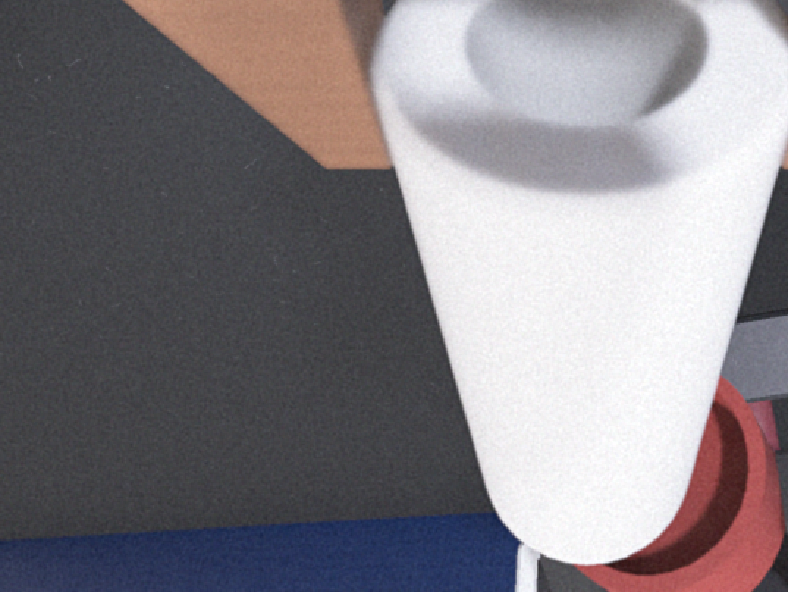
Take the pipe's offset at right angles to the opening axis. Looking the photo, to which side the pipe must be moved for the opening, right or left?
Right
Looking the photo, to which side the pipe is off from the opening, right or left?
Left
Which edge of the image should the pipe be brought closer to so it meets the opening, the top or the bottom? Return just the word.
top
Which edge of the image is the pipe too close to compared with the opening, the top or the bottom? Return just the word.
bottom
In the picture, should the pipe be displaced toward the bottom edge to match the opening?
No
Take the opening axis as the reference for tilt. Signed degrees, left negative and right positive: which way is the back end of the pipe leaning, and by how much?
+20°
